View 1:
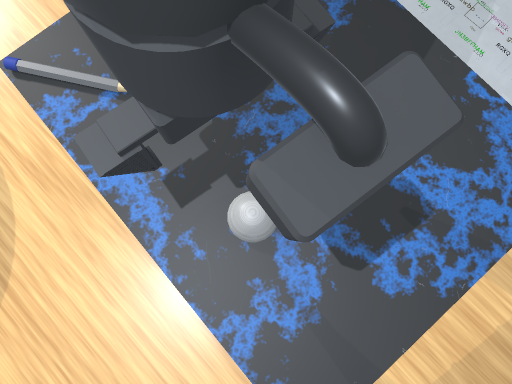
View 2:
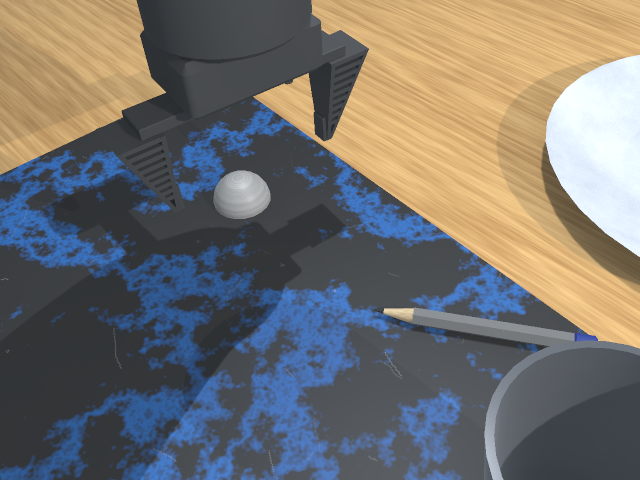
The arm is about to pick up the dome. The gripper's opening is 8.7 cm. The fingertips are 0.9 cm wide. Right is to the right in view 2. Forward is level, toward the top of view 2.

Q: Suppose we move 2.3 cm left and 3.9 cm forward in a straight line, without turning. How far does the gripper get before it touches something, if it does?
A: All the way
